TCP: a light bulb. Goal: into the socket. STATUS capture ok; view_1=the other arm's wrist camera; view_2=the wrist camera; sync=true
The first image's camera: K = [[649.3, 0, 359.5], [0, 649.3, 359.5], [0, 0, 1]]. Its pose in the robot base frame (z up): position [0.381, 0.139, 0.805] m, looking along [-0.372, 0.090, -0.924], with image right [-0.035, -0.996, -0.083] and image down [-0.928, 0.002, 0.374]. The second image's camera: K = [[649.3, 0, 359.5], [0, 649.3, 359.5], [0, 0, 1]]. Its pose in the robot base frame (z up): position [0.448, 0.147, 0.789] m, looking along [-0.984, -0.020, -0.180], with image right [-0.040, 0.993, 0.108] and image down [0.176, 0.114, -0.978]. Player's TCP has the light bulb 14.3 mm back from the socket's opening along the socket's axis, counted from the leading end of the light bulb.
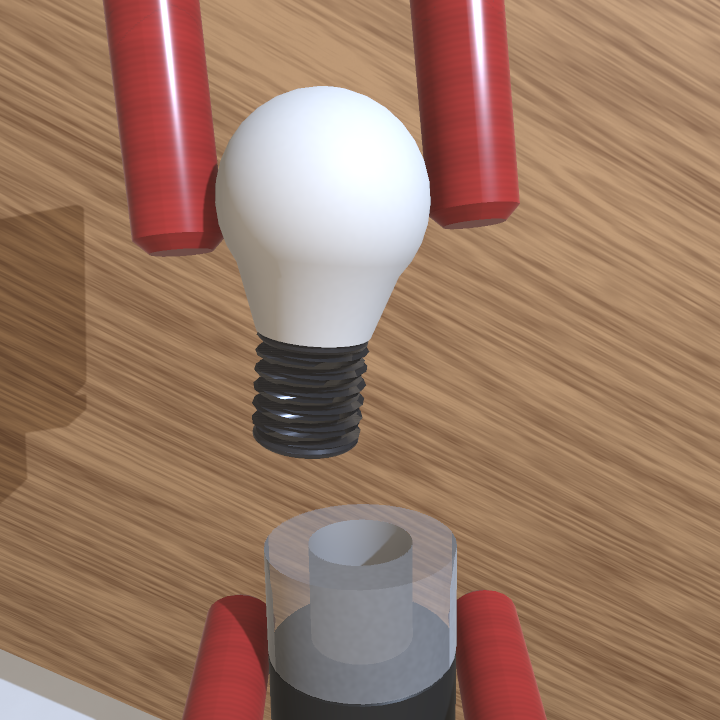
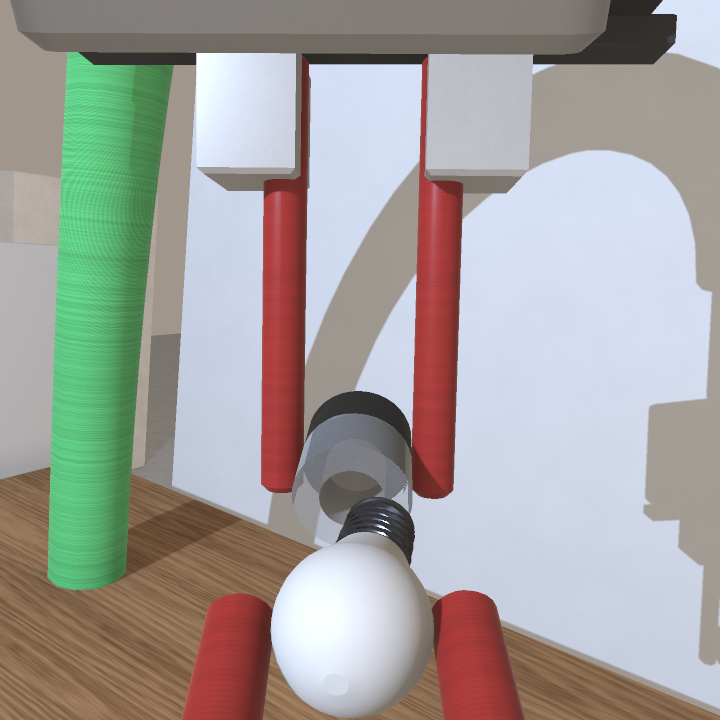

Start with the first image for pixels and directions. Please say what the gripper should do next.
Swing the light bulb's tail end 6° to the left and 8° further from the camera, pivoting on its leading end. Move the light bulb 6 mm to the right and 4 mm further from the camera. Then push it straight in.
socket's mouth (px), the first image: (360, 540)
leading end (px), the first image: (305, 436)
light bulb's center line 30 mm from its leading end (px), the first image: (327, 149)
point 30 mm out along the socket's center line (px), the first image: (355, 289)
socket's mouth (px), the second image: (351, 499)
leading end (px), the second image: (380, 527)
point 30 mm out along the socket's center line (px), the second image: (336, 618)
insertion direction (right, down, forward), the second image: [0.06, -0.38, 0.92]
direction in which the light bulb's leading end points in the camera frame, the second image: [0.17, -0.25, 0.95]
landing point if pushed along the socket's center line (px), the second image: (382, 480)
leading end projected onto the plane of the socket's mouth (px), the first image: (309, 559)
